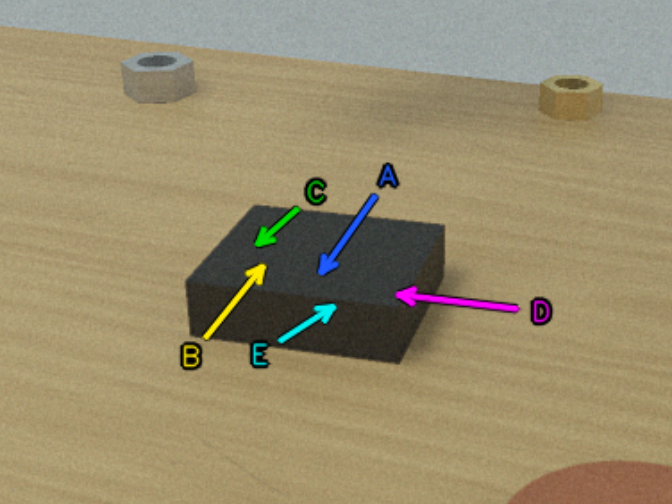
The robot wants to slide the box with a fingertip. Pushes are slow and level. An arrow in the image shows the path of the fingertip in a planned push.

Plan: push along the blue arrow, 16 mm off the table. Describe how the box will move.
It slides along with almost no turn.
